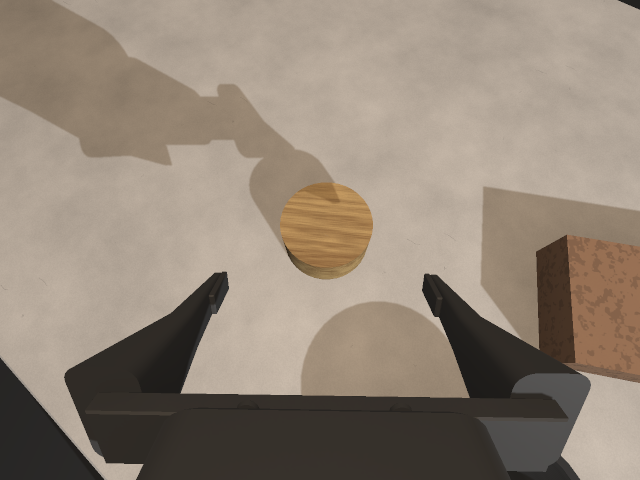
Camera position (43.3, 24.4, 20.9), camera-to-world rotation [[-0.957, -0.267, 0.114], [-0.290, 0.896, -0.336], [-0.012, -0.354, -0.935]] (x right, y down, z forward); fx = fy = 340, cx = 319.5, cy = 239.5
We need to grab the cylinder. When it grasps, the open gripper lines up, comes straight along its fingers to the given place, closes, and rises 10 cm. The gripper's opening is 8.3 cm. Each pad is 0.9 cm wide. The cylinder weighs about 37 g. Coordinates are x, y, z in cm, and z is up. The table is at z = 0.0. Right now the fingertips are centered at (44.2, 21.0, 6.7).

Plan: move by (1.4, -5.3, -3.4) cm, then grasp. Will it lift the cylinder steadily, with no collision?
No

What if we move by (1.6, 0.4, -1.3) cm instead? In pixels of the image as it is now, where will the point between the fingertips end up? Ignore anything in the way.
(289, 287)

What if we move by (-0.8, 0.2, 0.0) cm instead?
(343, 290)

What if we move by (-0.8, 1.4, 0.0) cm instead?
(333, 318)
